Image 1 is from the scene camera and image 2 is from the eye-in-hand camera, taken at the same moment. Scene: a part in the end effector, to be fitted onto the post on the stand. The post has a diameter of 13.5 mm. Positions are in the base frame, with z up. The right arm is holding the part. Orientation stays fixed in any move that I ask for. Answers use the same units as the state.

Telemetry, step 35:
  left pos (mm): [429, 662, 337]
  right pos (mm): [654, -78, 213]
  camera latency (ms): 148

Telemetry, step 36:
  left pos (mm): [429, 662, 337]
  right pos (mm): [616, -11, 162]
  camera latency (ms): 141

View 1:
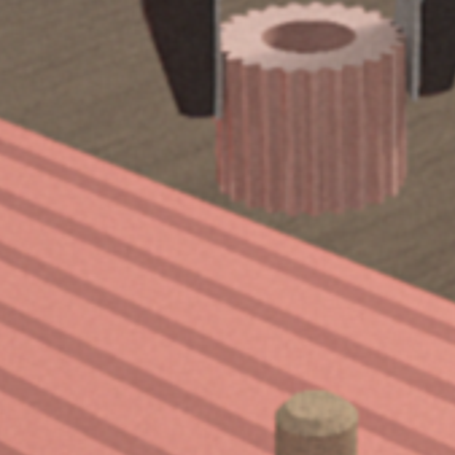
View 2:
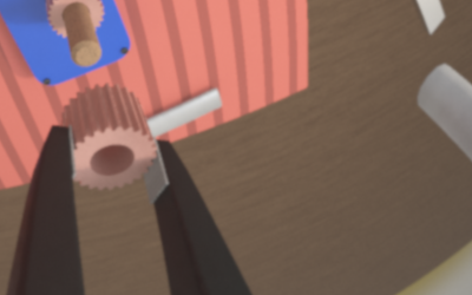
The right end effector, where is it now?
[616, -11, 162]
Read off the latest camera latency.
141 ms
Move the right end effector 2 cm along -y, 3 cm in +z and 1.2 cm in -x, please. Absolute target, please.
[604, -31, 192]
